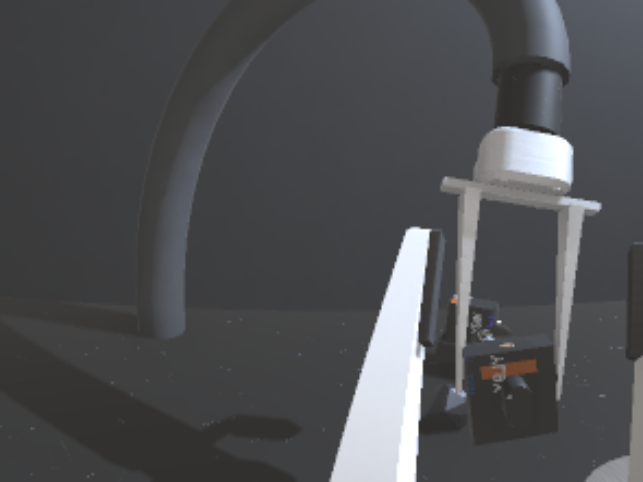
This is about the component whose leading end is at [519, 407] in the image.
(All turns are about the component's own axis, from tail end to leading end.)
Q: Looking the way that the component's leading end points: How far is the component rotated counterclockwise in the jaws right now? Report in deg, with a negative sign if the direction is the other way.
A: -14
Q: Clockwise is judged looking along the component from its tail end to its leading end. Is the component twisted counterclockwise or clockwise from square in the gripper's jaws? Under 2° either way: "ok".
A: Clockwise
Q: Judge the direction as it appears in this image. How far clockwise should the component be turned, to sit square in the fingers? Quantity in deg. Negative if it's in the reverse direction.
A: 14
